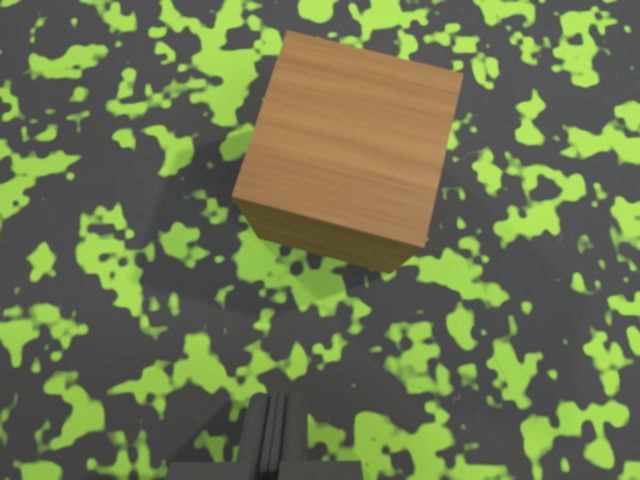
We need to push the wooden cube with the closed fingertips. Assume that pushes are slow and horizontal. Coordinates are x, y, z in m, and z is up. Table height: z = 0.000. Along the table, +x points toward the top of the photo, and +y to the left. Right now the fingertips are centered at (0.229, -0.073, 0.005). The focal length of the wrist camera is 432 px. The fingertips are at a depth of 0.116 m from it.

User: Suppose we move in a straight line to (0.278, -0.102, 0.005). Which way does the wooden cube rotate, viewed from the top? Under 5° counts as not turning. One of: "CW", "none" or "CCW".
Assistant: CCW

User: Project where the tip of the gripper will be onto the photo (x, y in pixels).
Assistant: (380, 235)

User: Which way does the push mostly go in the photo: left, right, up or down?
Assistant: up

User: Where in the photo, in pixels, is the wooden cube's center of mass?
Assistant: (345, 168)

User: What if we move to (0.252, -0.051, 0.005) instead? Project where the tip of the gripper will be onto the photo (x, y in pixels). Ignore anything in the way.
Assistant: (200, 326)

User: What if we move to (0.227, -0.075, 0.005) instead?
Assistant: (284, 420)
